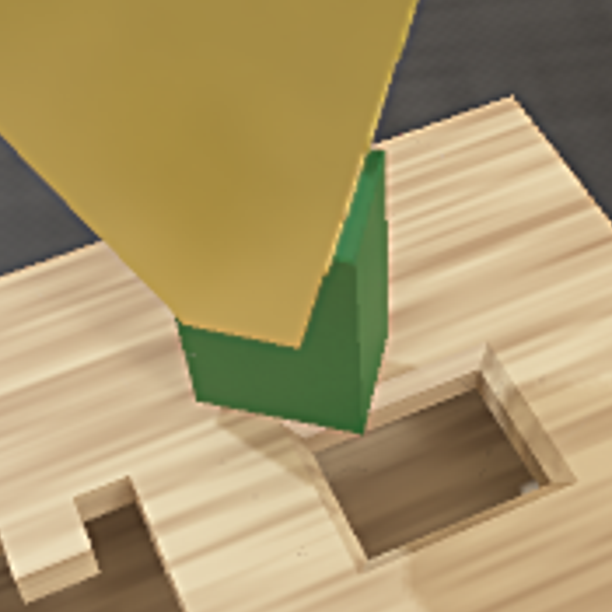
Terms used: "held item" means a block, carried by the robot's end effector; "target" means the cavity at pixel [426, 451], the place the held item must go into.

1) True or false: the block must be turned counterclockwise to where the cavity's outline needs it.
True
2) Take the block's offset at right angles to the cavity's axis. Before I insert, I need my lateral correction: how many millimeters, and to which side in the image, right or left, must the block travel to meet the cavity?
12.4 mm, right
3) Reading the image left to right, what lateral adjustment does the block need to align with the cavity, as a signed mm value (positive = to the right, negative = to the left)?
+12.4 mm
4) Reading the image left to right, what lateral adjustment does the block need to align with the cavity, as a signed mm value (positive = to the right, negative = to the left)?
+12.4 mm
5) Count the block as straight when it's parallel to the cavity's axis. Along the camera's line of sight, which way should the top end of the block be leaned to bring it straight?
Away from the camera
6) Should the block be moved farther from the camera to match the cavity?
No
